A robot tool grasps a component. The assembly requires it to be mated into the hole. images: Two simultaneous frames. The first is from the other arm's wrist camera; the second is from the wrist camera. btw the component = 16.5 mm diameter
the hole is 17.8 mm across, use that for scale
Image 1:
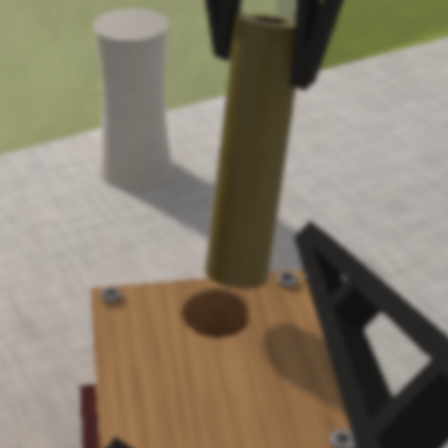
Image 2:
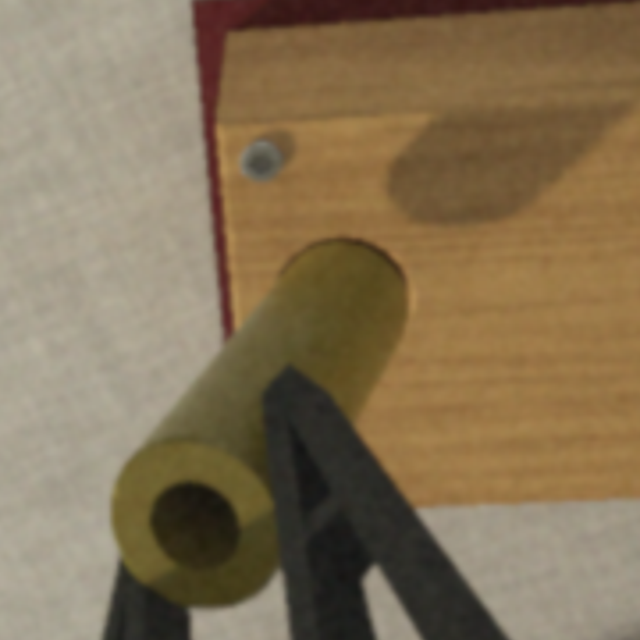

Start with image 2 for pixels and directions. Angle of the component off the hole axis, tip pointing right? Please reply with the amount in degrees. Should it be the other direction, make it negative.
13
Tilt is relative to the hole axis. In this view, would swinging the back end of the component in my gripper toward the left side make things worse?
Yes
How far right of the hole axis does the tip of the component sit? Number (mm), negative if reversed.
0
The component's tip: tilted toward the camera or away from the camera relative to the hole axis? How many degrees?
8° away
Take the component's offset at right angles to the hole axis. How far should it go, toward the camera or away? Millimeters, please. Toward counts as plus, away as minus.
-5 mm
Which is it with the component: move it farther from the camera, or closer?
Move it farther from the camera, 5 mm.
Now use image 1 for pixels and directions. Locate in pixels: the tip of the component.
(236, 273)
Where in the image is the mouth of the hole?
(216, 312)
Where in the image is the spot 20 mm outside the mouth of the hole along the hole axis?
(217, 251)
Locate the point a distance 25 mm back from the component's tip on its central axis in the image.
(248, 181)
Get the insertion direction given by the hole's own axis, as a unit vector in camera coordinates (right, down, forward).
[0.01, 0.86, 0.51]
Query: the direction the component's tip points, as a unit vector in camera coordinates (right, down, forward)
[-0.10, 0.95, 0.29]
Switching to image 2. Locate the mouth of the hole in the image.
(343, 300)
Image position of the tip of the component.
(343, 306)
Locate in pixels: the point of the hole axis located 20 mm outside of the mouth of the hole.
(348, 370)
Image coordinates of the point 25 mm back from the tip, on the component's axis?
(297, 373)
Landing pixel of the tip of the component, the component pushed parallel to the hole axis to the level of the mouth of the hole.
(340, 266)
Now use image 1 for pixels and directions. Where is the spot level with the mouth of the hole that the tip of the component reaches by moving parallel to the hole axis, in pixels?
(235, 310)
